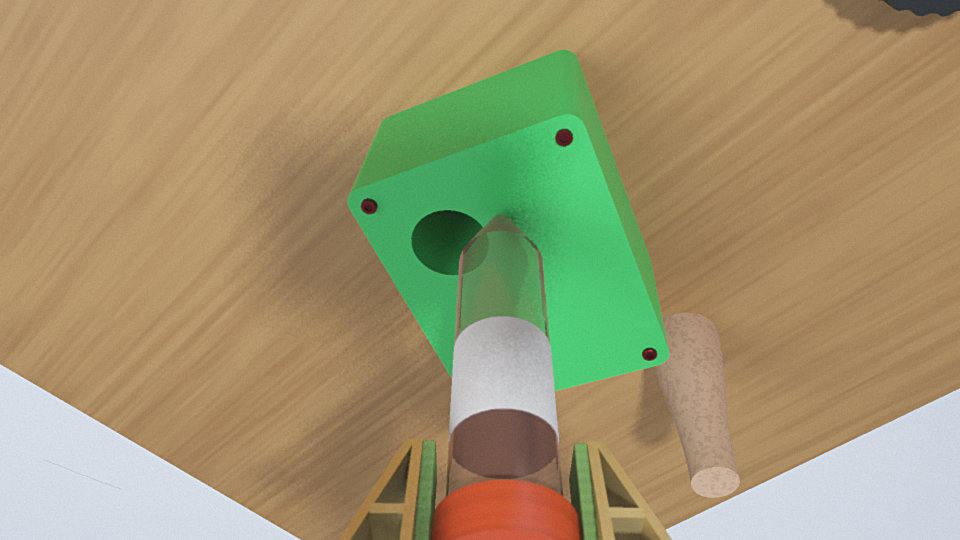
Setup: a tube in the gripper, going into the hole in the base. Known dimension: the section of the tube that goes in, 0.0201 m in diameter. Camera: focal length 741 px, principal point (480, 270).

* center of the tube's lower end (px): (500, 222)
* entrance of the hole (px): (450, 243)
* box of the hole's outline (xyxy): [411, 210, 488, 275]
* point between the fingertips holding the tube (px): (503, 459)
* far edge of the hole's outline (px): (446, 274)
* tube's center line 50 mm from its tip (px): (502, 359)
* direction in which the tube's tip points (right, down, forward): [0.01, -0.62, 0.79]
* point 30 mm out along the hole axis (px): (436, 313)
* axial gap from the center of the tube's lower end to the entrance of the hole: 2 mm
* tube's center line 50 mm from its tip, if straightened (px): (487, 351)
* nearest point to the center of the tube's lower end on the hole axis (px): (449, 246)
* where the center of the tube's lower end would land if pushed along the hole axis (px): (500, 219)
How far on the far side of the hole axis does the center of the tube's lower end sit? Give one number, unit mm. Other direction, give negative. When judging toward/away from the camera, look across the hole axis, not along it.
-10
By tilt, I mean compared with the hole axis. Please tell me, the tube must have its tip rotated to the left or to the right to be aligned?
To the right.
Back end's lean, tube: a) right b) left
a
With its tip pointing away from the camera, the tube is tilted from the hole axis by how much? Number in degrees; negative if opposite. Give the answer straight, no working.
-2
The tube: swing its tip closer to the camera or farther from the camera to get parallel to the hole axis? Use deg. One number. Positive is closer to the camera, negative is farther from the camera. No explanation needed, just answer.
-2
